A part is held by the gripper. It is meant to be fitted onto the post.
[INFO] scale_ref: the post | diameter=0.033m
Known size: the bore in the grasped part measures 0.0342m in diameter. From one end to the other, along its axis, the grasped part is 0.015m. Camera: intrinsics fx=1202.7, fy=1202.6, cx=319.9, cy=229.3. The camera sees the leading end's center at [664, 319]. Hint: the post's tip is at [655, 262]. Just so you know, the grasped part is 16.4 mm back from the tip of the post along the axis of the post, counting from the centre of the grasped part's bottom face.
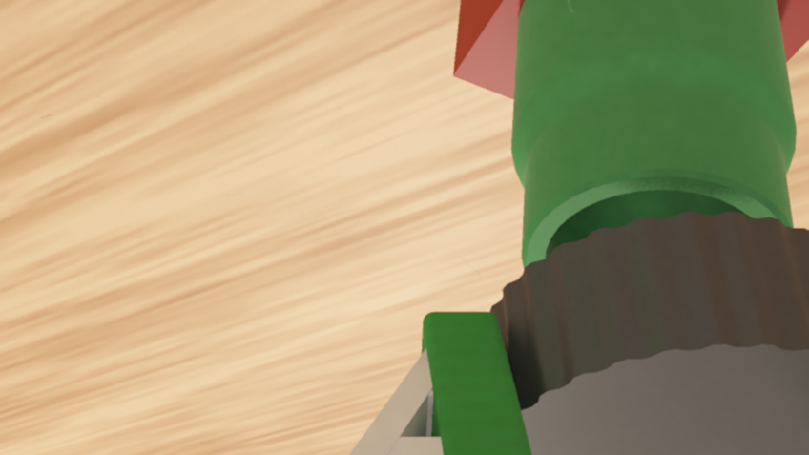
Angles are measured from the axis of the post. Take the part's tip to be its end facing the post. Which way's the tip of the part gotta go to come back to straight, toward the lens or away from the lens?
Away

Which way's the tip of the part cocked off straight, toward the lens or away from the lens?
Toward

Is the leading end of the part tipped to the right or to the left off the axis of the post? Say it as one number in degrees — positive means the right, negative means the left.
-7

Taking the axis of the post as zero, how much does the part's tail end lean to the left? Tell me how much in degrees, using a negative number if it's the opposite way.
-7

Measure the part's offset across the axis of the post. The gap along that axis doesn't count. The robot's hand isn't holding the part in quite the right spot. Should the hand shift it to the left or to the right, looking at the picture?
It should shift it to the left.

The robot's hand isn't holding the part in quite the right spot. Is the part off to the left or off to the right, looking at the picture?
It's off to the right.

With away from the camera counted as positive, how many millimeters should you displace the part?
10.6 mm

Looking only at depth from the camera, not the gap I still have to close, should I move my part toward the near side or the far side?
Toward the far side.

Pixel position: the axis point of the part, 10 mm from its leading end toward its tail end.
[681, 400]

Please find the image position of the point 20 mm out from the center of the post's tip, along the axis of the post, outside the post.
[661, 399]

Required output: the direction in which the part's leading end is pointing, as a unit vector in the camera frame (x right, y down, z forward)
[0.00, -0.80, 0.60]

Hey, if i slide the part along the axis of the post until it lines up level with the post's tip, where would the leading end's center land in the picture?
[659, 206]

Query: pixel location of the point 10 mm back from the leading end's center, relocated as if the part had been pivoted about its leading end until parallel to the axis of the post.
[668, 397]
